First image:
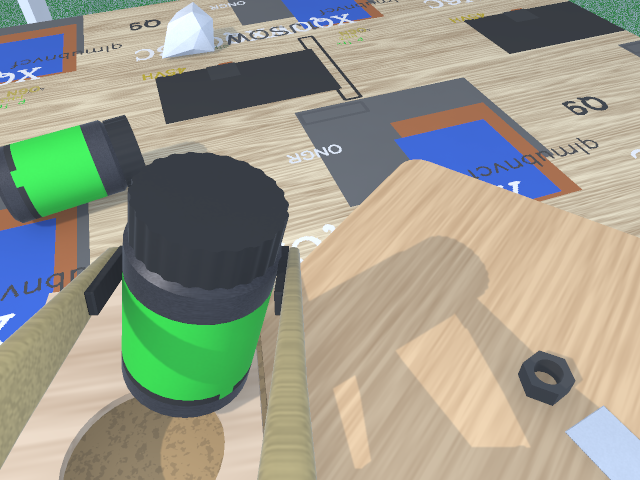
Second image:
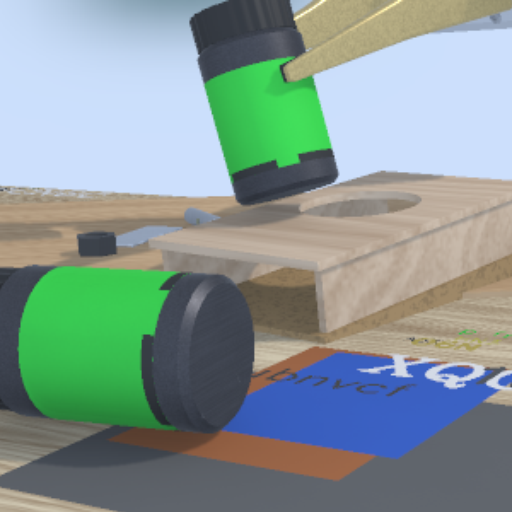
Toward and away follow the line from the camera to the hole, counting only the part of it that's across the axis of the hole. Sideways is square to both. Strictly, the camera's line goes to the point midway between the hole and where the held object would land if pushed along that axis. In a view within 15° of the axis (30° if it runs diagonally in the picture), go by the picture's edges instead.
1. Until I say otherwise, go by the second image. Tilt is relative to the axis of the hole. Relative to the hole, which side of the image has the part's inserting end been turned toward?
Right
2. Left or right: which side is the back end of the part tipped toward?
Left
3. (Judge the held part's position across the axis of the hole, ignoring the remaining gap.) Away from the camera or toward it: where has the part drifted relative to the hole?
Toward it
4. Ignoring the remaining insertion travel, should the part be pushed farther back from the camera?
Yes.
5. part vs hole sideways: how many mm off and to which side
26 mm, left
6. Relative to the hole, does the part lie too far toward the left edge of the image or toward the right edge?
It lies too far toward the left edge.
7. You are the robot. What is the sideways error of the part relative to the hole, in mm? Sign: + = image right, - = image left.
-26 mm
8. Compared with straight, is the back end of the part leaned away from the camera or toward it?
Away from the camera
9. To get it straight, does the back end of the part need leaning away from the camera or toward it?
Toward the camera
